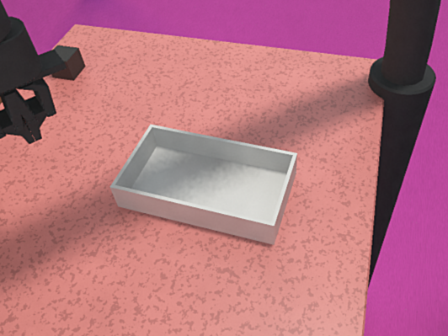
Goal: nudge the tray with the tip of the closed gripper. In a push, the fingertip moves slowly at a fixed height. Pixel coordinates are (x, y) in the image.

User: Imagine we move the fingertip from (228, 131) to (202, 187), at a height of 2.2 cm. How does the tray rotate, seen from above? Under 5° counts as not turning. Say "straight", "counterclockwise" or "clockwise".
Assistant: straight
